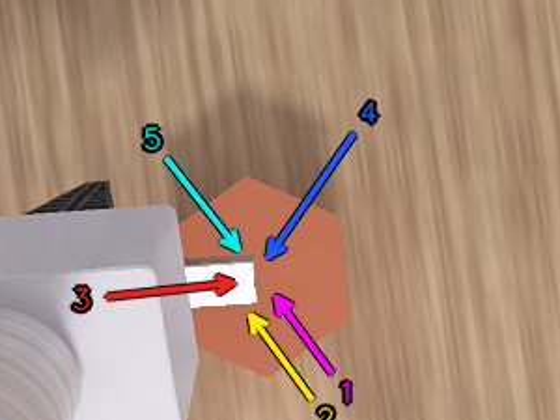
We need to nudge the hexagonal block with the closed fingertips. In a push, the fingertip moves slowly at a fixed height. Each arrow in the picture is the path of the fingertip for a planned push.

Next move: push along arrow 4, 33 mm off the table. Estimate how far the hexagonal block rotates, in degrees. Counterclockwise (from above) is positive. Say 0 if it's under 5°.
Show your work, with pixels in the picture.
The push goes from (353, 135) to (269, 256).
In the picture, it goes mostly down.
The center of mass is at (260, 277).
The push's line passes through the center of mass.
Pushing down, through the center of mass, slides it with almost no turn.
Answer: 0
